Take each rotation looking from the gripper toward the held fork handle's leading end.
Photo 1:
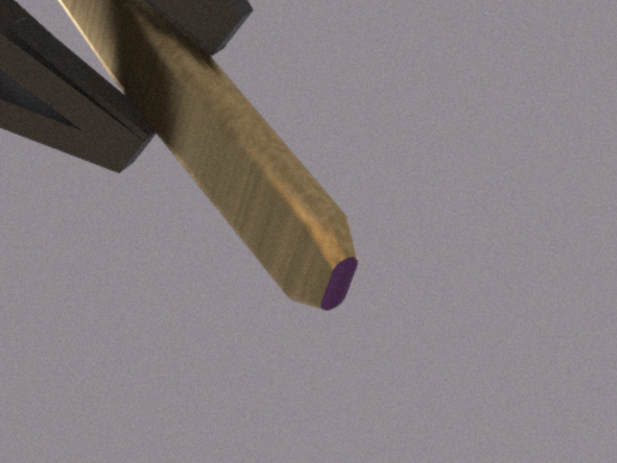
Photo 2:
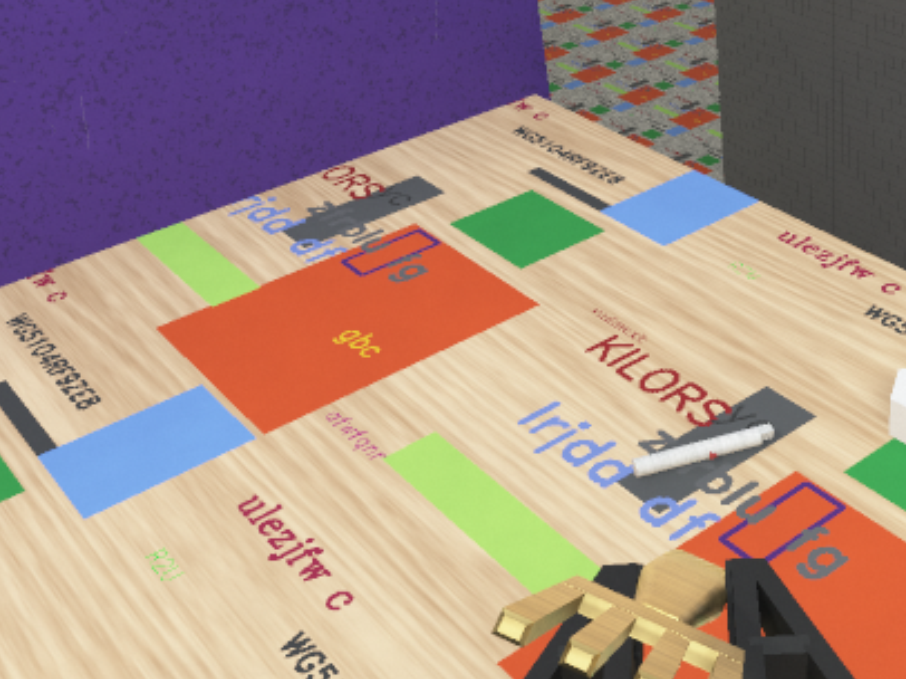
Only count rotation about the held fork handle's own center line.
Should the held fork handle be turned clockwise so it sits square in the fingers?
No

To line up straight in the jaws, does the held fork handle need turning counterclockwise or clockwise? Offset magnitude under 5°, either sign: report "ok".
Counterclockwise
